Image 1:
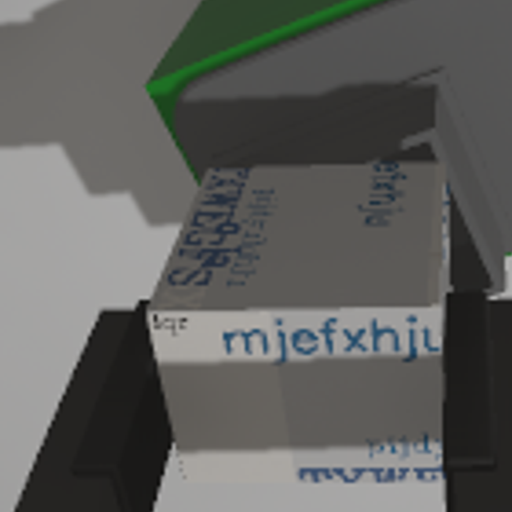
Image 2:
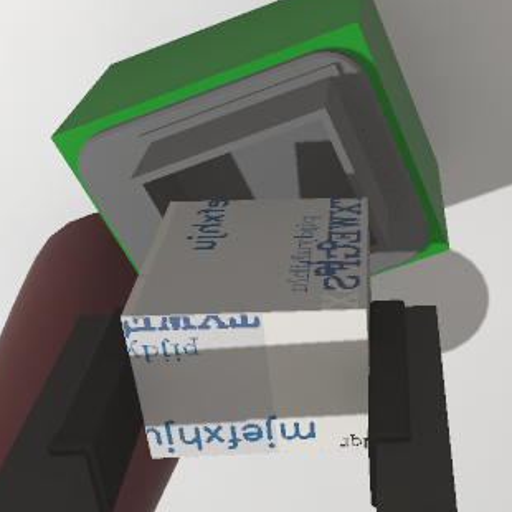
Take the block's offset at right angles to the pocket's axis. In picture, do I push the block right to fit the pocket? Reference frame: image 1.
Yes
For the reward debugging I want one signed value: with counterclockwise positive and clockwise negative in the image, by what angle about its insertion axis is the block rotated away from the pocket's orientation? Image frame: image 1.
-20°
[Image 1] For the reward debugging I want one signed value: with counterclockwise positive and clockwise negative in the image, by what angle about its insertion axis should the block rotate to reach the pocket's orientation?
20°
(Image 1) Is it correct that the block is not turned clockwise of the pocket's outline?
No
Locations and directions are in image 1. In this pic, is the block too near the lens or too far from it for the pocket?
Too near
